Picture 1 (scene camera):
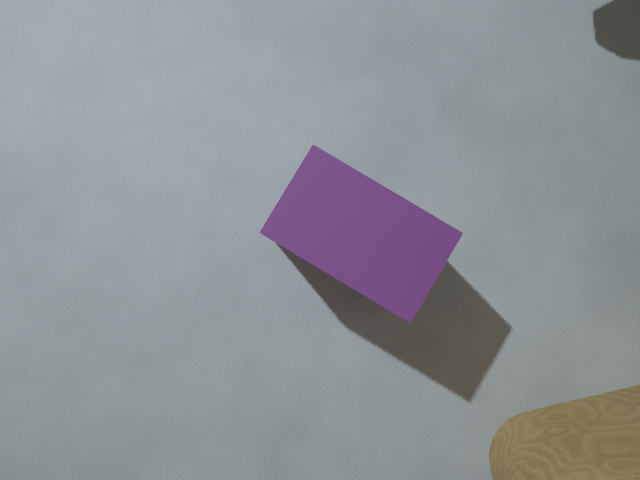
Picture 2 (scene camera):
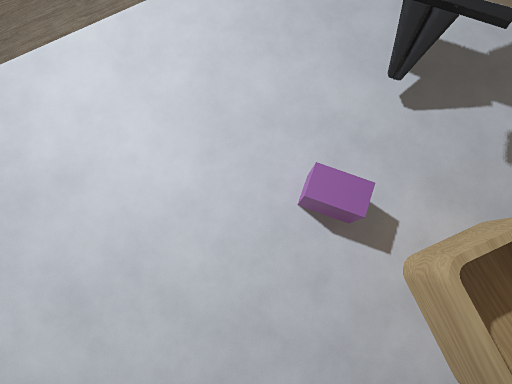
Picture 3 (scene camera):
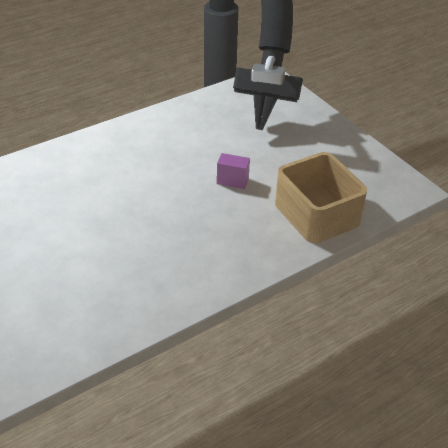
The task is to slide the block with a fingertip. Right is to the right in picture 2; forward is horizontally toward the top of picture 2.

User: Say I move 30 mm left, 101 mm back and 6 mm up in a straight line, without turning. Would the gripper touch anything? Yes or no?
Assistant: No
